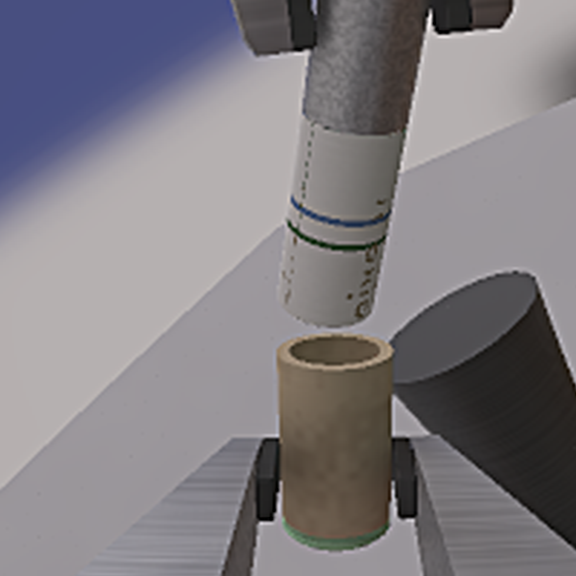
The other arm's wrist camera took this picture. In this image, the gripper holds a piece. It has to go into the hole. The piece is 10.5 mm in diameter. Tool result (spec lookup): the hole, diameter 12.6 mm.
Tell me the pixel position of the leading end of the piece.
(324, 302)

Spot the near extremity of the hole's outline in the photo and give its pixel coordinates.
(335, 365)

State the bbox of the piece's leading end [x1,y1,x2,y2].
[279, 277, 370, 329]

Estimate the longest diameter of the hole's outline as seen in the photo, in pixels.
92 px

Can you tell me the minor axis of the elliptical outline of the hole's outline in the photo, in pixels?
29 px

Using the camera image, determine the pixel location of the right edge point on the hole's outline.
(380, 349)

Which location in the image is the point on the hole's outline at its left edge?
(288, 350)

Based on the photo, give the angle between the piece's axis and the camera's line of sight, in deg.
57°

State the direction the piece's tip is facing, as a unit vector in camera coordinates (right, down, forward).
[-0.14, 0.83, 0.53]

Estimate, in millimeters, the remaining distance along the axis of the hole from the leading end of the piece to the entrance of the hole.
12.7 mm

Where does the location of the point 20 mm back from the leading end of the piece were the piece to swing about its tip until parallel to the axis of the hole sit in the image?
(322, 118)

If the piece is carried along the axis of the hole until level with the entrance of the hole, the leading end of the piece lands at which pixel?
(326, 410)

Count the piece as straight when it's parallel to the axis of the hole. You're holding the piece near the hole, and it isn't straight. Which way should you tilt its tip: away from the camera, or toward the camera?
toward

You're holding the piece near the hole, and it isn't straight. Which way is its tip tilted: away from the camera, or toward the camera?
away

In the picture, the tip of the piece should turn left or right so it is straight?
right

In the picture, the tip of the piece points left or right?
left

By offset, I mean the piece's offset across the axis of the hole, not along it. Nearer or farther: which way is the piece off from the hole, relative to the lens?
Nearer

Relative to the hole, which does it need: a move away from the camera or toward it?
away
